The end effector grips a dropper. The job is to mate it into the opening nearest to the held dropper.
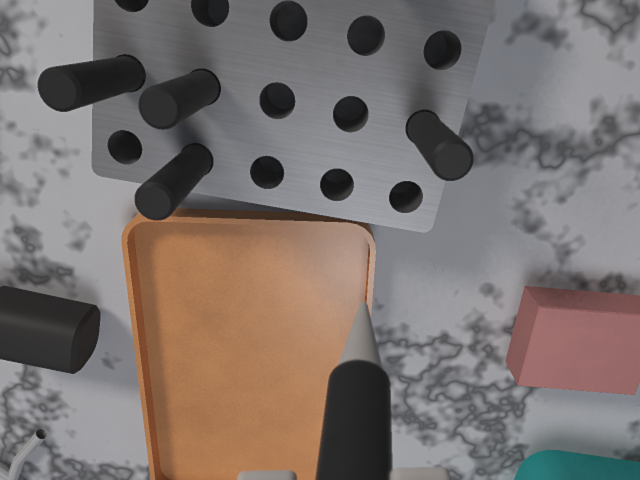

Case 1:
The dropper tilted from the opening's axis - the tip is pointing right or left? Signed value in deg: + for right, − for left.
4.9
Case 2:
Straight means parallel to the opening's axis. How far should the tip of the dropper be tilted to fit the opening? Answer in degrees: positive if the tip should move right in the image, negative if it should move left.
-4.9°
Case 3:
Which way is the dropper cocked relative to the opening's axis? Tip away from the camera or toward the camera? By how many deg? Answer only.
toward, 3.4°
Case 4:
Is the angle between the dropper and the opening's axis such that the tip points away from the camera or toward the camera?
toward
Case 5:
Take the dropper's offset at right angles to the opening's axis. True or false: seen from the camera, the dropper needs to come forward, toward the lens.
True
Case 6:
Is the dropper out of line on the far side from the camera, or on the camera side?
On the far side from the camera, 5.0 mm.
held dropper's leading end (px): (363, 305)
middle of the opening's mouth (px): (336, 184)
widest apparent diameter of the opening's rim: 34 px
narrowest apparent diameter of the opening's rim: 33 px
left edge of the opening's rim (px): (319, 186)
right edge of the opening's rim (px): (353, 183)
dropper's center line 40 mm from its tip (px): (356, 443)
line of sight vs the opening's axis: 16.2°
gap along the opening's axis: 82.1 mm
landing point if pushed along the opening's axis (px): (351, 196)
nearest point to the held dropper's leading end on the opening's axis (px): (339, 287)
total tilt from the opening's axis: 6.0°
